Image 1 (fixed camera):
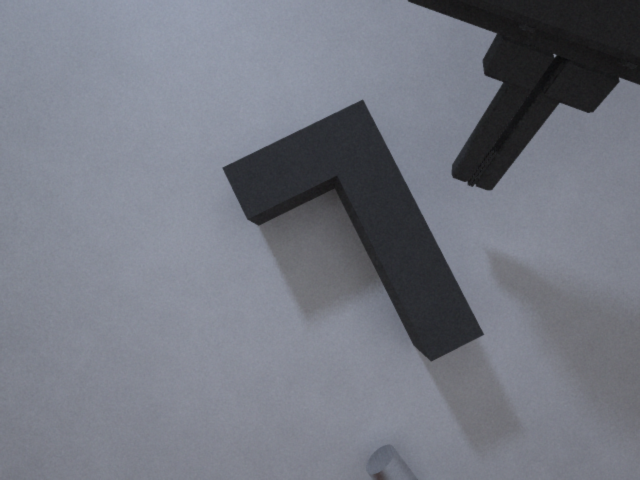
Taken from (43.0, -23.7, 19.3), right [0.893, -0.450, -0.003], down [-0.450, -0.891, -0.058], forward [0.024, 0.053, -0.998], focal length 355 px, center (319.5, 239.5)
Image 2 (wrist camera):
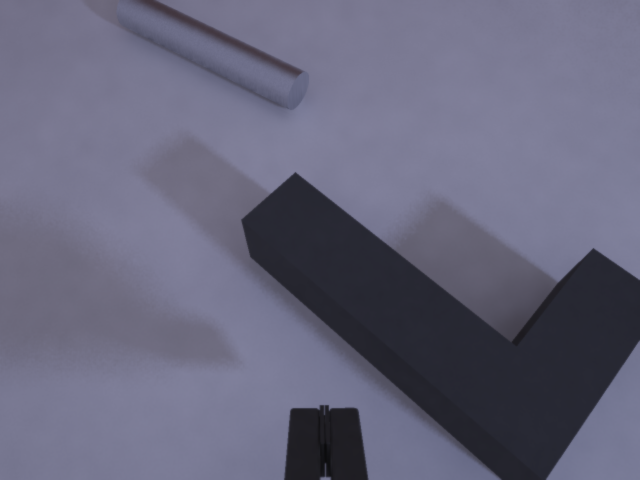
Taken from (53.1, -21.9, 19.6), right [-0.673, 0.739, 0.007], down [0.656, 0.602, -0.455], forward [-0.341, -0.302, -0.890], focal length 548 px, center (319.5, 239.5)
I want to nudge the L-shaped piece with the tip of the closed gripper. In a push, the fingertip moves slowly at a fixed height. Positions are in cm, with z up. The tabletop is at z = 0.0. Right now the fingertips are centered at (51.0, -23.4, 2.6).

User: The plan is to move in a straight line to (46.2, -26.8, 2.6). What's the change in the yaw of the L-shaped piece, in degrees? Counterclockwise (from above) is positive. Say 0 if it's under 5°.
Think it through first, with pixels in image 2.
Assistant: The push goes from (324, 420) to (346, 244).
In image 2, it goes mostly up.
The center of mass is at (445, 325). Projected to the push's height, it's at (452, 315).
The push's line passes left of the center of mass.
Pushing up, left of the center of mass, turns it clockwise.
Answer: -22
